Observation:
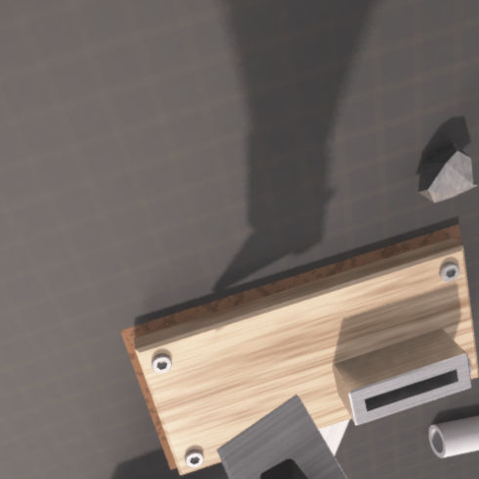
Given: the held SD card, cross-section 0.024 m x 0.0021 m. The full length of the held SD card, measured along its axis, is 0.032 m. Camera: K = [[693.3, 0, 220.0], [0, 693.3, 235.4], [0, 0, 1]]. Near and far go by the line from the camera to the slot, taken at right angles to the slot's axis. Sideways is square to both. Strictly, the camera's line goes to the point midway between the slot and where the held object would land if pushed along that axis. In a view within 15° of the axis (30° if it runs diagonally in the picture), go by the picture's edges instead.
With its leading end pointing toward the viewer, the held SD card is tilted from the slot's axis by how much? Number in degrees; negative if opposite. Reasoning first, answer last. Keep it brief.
Leading end at (257, 423)
10 mm back along its center line: (274, 456)
If it were straight, that would be at (267, 449)
The difference has a component of 11.4 px away from the viewer
At about 3.42 px/mm, that's 11.4 / 3.42 = 3.3 mm
Its tail end leans asin(3.3 / 10) = 19° that way, so its leading end points toward the viewer
Final answer: +19
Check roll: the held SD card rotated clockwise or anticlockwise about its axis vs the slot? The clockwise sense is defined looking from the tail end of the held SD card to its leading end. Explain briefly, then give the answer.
Across its leading end, its midline runs from (218, 450) to (298, 395)
Matched to the slot, that would run from (212, 442) to (301, 403)
So it's rolled about 20° anticlockwise
Final answer: Anticlockwise
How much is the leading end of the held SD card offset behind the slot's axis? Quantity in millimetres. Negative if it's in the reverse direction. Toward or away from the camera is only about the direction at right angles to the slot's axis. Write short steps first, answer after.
Leading end at (257, 423), slot at (411, 390)
Gap along the axis ≈ 7.2 mm
Pushed straight in, it lands at (251, 406)
Its miss has a component of 64.0 px toward the viewer
Scale that way ≈ 3.1 px/mm
Offset = 64.0 / 3.1 = 20.6 mm
Final answer: -20.6
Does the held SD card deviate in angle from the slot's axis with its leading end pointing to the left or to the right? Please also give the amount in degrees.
3° left
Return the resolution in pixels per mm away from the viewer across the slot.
3.0
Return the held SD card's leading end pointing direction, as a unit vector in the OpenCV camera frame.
[-0.36, -0.58, 0.73]
